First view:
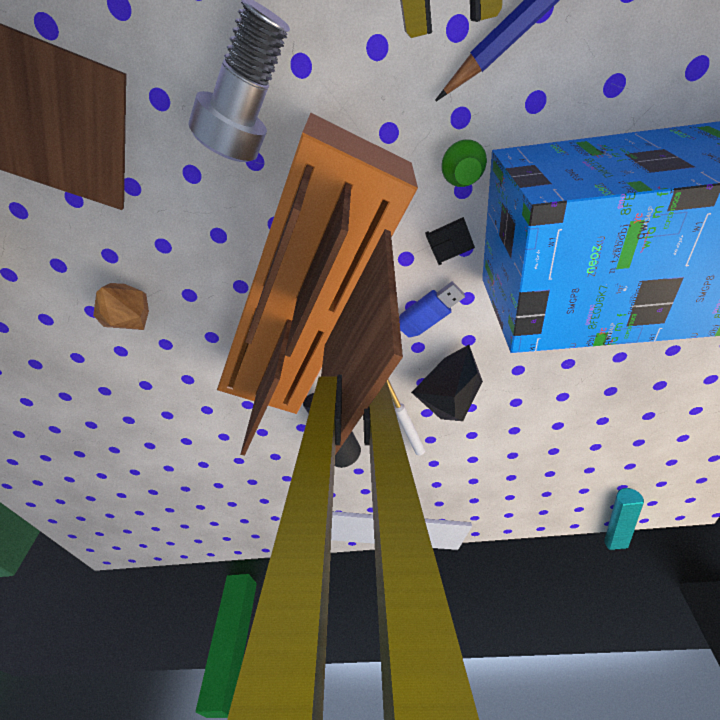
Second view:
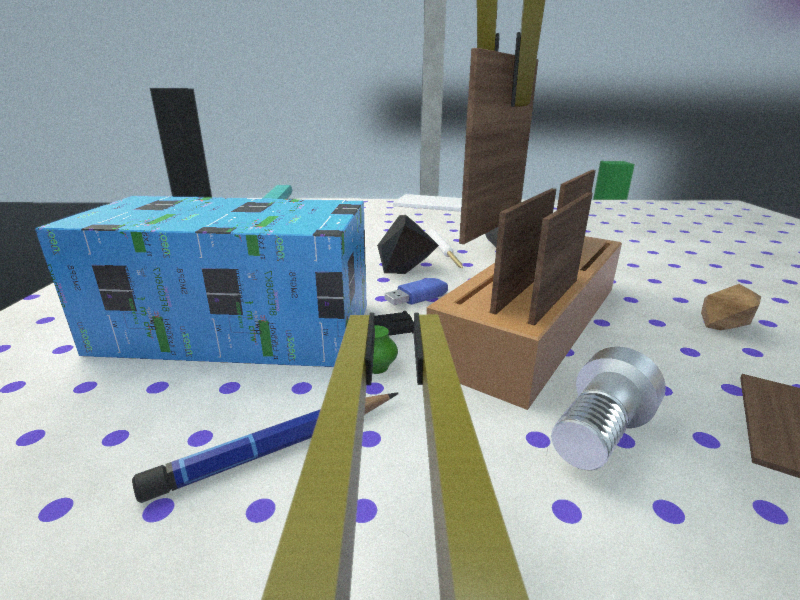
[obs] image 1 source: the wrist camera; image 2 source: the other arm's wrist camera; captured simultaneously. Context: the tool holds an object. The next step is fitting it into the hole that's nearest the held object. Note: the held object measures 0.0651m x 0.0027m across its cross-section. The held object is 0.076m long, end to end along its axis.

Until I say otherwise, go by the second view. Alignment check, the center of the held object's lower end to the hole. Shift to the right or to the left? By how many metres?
0.0001 m left
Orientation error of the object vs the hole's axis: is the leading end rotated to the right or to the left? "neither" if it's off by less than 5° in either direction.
neither
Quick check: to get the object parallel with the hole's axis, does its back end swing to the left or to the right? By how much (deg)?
0°
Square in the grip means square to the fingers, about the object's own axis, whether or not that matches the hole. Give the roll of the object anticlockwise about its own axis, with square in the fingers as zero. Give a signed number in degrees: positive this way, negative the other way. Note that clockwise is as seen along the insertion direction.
-24
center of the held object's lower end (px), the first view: (354, 293)
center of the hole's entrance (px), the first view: (355, 261)
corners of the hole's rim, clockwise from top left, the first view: (382, 199), (388, 202), (333, 312), (328, 310)
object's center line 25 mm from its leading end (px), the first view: (352, 328)
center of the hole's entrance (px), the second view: (487, 281)
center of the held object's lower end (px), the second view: (492, 228)
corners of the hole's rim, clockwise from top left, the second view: (454, 302), (509, 264), (514, 265), (460, 304)
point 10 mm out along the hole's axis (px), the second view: (489, 264)
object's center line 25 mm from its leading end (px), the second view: (497, 177)
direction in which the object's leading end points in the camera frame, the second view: [-0.01, 0.91, 0.42]
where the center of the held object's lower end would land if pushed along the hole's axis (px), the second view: (487, 281)
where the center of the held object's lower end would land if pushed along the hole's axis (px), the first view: (355, 261)
